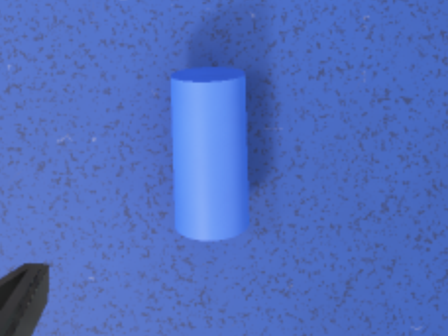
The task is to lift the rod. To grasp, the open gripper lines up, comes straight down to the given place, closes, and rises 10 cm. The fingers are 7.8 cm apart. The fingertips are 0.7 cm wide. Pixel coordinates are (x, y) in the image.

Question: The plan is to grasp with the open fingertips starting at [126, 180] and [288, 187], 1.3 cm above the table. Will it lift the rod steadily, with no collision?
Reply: Yes.
